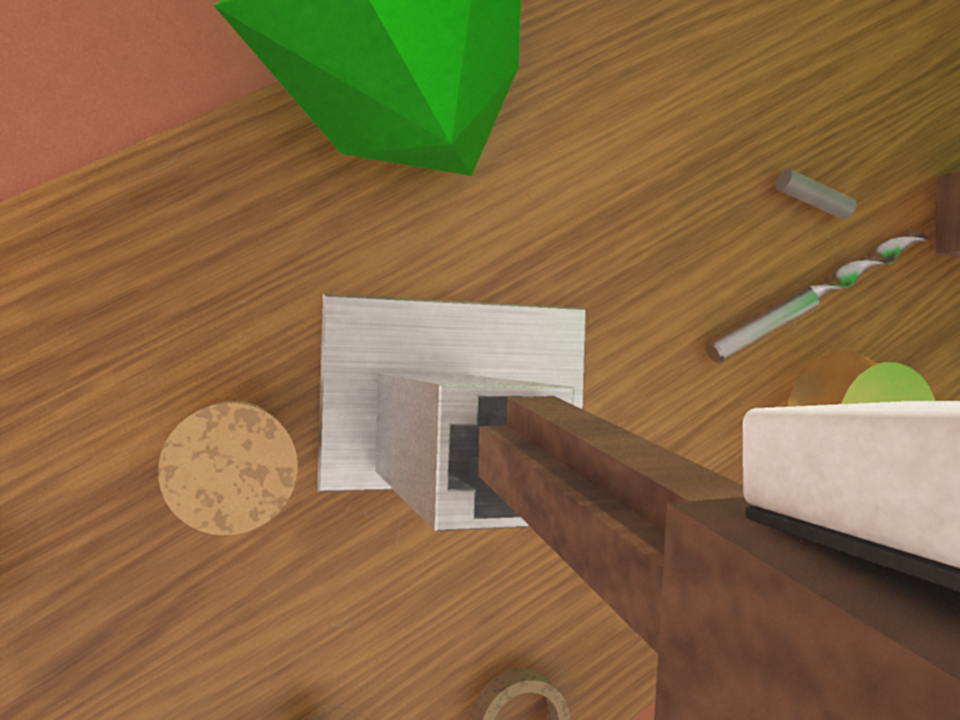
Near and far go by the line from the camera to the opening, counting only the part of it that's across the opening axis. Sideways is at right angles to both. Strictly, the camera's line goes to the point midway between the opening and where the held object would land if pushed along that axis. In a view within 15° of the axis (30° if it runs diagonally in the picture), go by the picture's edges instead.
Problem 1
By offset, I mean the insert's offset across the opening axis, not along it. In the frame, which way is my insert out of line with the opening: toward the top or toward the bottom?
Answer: top
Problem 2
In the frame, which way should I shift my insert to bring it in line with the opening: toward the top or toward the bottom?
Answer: bottom
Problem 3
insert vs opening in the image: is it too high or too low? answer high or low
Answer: high
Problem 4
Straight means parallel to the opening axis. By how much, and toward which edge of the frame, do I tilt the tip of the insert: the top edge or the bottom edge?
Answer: 6.9° toward the bottom edge
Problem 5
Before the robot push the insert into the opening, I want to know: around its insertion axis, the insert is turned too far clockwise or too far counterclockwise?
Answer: Too far counterclockwise
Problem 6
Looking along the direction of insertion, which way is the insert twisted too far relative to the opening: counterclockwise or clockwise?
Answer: counterclockwise
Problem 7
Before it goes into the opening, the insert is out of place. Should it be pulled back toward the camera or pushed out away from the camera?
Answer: Pulled back
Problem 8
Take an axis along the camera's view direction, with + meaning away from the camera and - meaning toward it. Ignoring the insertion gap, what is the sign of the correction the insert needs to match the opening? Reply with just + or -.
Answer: -
